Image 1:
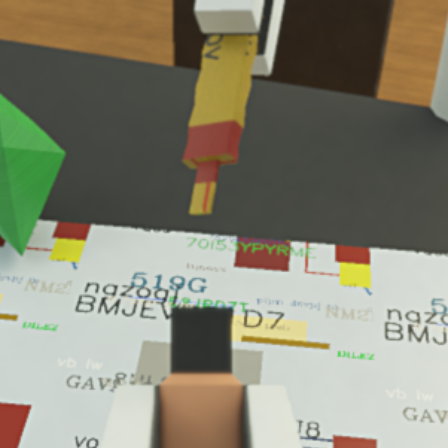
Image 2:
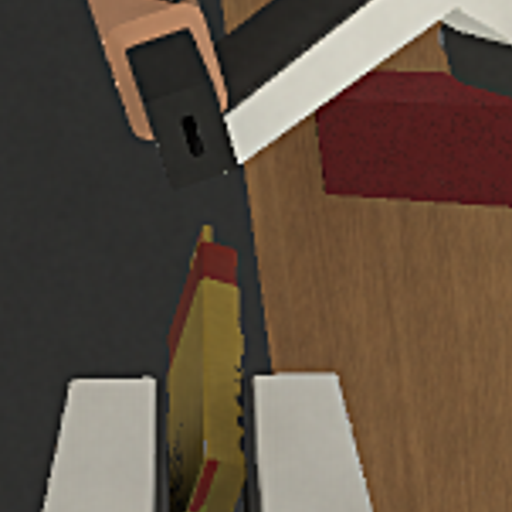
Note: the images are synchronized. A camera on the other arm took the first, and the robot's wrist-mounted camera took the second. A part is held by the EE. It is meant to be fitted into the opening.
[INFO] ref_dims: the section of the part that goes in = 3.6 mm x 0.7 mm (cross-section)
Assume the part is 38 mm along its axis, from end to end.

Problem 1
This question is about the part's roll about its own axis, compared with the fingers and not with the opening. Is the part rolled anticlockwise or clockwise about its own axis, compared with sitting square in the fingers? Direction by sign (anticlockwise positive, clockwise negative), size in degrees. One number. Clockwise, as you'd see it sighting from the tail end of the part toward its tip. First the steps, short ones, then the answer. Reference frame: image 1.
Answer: Across its tip, its midline runs from (190, 214) to (209, 212)
Square in the fingers, that would run from (188, 213) to (211, 214)
So it's rolled about 18° clockwise
=> -18
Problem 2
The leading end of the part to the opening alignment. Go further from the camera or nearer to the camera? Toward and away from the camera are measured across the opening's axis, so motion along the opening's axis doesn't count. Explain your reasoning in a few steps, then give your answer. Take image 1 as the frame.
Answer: Image 1: tip at (200, 213), opening at (201, 309)
Image 2: tip at (200, 244), opening at (192, 136)
Let g be the gap along the axis, d the offset away from image 1's camera, and s the offset to the right in image 1
s ≈ -0.2 mm
In image 1 it looks 14.6 mm out along the axis: 0.99 g - 0.14 d = 14.6
In image 2 it looks -2.5 mm across the axis (right is positive): -1.0 d + 0.06 s = -2.5
Solving: g = 15.1 mm, d = 2.5 mm
=> nearer
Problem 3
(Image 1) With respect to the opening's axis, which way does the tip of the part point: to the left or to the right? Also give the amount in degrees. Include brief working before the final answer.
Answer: Tip at (200, 213)
20 mm back along its center line: (221, 97)
If it were straight, that would be at (200, 86)
The difference has a component of 21.4 px to the right
At about 6.39 px/mm, that's 21.4 / 6.39 = 3.3 mm
Its tail end leans asin(3.3 / 20) = 9° that way, so its tip points to the left
=> left, 9°
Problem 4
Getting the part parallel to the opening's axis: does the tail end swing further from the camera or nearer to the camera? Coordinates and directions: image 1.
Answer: nearer
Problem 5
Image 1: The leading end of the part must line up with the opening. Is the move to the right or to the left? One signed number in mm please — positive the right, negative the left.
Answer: 0.2
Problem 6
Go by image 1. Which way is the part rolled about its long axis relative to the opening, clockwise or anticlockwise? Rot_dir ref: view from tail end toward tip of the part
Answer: clockwise
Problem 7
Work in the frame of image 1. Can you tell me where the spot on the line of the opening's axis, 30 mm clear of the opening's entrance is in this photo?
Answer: (201, 112)
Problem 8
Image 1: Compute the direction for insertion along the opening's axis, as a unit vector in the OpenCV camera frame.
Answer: [0.00, 1.00, -0.08]
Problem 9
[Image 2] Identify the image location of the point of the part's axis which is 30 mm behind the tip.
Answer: (205, 449)
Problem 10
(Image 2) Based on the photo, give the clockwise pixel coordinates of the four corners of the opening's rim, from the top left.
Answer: (179, 118), (192, 114), (205, 154), (192, 158)
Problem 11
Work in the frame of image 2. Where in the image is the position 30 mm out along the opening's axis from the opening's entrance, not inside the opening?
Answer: (274, 342)
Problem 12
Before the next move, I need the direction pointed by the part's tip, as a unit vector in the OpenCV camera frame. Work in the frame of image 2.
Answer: [-0.03, -0.49, 0.87]
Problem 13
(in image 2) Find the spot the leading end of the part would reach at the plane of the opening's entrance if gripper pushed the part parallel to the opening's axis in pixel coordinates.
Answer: (164, 147)
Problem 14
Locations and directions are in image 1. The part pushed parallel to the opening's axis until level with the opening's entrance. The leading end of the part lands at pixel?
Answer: (200, 312)
